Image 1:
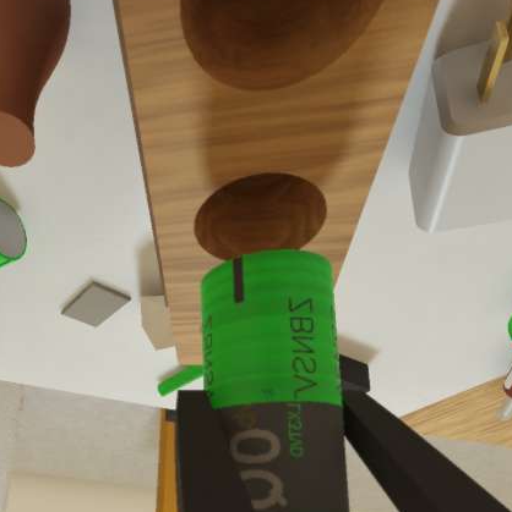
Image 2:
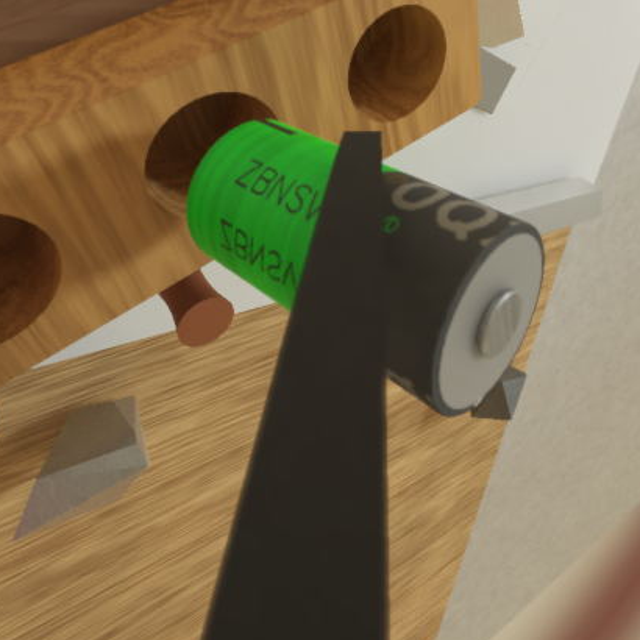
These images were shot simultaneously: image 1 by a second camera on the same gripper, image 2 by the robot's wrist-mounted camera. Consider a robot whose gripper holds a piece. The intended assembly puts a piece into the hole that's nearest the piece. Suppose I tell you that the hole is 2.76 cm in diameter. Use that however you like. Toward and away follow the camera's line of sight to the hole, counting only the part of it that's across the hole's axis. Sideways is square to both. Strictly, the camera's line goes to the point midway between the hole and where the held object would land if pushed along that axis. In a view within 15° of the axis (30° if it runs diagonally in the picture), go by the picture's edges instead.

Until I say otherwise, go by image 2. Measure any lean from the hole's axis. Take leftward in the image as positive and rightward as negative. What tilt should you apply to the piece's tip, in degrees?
-12°

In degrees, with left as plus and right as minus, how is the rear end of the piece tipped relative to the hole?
-12°

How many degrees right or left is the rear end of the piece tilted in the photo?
12° right.

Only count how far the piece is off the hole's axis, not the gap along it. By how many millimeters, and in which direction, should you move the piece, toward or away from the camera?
0.8 mm away from the camera
